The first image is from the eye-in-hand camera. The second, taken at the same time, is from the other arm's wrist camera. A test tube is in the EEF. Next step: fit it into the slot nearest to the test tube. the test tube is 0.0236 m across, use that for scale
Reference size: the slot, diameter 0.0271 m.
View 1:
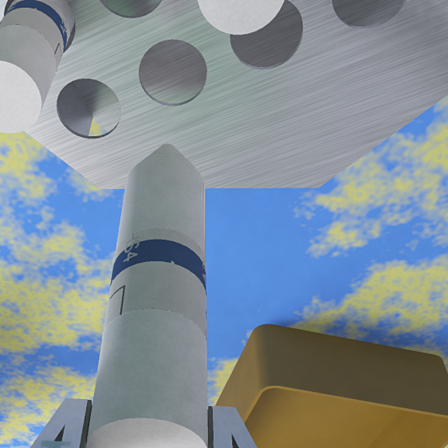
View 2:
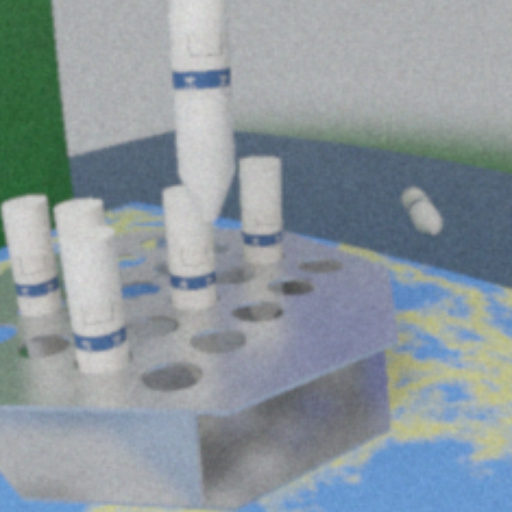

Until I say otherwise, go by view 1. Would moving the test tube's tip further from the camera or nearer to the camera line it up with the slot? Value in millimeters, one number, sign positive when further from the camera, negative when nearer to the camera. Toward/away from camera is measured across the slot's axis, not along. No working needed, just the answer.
1
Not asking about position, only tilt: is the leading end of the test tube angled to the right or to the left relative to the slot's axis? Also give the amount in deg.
0°
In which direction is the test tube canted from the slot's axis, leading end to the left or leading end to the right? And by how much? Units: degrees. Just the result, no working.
0°
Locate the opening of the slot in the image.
[172, 74]
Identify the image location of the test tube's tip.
[167, 151]
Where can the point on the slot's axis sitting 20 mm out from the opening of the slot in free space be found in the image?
[171, 97]
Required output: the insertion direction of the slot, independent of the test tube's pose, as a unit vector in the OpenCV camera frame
[0.06, -0.70, 0.71]
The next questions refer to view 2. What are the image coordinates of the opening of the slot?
[218, 340]
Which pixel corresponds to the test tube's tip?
[209, 219]
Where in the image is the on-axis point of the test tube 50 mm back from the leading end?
[203, 107]
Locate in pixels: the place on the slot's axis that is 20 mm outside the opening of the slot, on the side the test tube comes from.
[216, 301]
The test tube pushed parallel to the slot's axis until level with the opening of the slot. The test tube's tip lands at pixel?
[217, 340]
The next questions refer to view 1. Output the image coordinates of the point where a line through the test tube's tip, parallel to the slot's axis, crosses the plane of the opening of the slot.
[172, 71]
